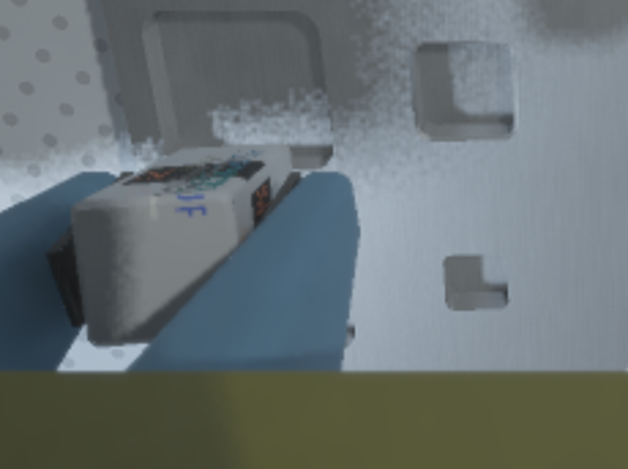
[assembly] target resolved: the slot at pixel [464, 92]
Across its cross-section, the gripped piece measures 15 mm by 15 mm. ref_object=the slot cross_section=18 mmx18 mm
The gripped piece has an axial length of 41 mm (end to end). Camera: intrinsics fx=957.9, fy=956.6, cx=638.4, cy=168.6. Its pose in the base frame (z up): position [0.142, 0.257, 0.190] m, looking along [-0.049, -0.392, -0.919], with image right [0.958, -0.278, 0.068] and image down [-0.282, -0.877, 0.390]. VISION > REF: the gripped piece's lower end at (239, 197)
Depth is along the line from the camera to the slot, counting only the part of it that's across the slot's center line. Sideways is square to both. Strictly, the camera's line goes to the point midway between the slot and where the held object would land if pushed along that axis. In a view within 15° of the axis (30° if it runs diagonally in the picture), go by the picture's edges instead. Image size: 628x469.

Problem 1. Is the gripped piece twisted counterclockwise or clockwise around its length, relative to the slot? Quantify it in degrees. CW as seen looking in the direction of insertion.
counterclockwise, 1°
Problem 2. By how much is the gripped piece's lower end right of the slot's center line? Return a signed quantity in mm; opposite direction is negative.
-22.9
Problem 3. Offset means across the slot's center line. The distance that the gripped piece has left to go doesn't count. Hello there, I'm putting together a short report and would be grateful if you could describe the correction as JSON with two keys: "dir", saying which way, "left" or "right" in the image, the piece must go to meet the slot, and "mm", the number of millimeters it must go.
{"dir": "right", "mm": 22.9}
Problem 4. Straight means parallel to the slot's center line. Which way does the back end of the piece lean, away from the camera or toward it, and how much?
Toward the camera, 16 degrees.
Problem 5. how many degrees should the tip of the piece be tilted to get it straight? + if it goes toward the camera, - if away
+16°
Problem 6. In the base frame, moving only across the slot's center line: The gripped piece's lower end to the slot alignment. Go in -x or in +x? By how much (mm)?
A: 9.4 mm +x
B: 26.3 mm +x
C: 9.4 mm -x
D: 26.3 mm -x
B
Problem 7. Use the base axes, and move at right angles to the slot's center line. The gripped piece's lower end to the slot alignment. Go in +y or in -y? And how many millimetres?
-y, 7.0 mm
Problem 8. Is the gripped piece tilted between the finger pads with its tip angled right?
no
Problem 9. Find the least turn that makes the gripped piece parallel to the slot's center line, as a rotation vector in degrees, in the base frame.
[11, -12, 0]
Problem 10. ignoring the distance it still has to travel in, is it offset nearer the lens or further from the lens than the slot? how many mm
further from the lens, 14.7 mm
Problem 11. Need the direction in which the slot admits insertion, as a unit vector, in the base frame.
[0.00, 0.00, -1.00]
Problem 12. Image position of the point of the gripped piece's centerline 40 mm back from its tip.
(161, 269)
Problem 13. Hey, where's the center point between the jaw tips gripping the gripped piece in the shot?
(221, 204)
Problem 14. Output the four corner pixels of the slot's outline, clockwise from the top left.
(411, 44), (512, 44), (515, 137), (418, 138)
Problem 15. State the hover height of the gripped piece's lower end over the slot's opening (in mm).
43.7 mm
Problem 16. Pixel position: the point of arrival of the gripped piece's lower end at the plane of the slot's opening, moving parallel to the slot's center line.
(314, 98)
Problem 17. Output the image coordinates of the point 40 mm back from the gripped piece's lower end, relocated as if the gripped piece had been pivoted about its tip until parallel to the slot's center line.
(116, 360)
